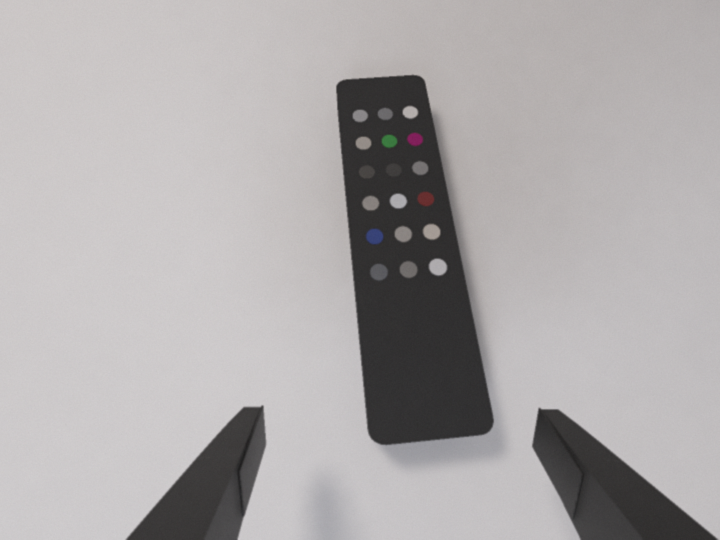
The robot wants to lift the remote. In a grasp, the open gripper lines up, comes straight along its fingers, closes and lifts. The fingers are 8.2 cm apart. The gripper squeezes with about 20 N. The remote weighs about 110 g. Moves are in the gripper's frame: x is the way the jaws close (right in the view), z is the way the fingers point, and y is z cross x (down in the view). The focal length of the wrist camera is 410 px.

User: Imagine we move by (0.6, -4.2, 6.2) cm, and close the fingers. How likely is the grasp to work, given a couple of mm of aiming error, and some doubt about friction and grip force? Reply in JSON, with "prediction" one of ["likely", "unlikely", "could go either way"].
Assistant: {"prediction": "likely"}
